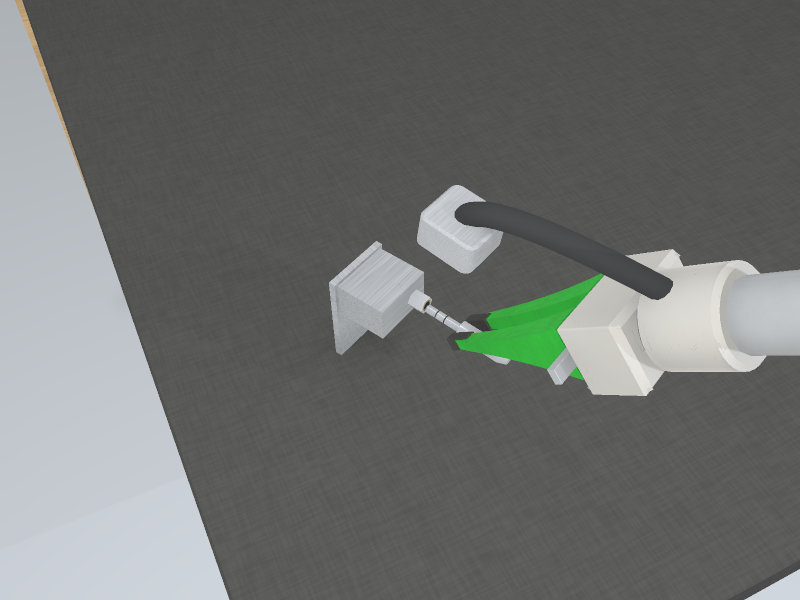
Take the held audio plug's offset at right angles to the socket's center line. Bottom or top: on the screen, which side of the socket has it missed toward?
bottom

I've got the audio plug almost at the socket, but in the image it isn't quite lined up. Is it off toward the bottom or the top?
bottom

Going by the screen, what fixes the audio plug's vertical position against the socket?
Bring it higher

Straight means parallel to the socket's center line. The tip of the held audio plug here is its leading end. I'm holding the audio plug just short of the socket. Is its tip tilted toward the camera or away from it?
Toward the camera.

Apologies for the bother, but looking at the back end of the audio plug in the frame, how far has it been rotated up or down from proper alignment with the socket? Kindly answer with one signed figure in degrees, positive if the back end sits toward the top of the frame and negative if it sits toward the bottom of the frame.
-2°
